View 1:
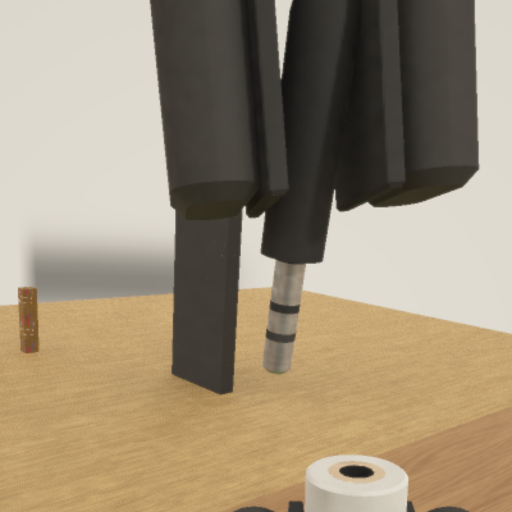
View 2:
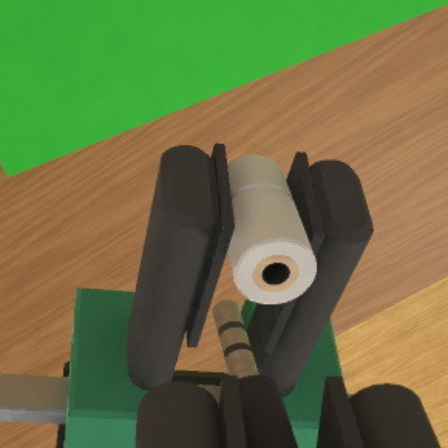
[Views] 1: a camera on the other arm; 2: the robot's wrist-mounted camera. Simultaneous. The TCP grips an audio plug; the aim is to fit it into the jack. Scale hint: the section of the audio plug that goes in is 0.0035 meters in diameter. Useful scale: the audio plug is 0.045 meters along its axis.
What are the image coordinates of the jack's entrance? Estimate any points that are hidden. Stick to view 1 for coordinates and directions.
[356, 471]
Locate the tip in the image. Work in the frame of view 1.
[275, 370]
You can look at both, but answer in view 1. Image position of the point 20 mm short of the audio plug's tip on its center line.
[299, 201]
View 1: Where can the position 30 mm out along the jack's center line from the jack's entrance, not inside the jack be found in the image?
[367, 218]
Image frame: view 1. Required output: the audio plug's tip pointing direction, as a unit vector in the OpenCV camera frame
[-0.12, 0.92, 0.38]
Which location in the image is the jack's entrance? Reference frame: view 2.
[275, 273]
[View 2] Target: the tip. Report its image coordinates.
[224, 305]
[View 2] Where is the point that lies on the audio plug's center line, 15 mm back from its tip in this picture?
[251, 400]
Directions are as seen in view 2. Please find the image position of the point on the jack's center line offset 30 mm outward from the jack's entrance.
[322, 429]
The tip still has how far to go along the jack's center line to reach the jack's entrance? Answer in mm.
12.1 mm
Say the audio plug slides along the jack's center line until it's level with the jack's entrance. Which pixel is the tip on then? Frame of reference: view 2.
[214, 252]
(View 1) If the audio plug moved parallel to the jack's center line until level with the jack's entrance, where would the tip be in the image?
[274, 463]
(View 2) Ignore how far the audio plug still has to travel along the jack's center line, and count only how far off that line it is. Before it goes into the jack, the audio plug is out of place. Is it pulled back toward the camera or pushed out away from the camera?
Pulled back
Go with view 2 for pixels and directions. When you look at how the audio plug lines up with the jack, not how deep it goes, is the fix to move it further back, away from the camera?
Yes
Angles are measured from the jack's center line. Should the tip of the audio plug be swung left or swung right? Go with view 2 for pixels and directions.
It should be swung right.
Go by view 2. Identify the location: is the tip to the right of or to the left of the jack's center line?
Left
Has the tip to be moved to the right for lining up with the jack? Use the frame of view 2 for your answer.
Yes
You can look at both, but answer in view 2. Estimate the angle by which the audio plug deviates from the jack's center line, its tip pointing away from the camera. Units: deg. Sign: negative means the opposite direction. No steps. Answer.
-10
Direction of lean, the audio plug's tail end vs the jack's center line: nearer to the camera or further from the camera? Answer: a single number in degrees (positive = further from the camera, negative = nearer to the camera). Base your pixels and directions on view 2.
10
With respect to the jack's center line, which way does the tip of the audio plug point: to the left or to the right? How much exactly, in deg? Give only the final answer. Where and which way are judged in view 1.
8° left
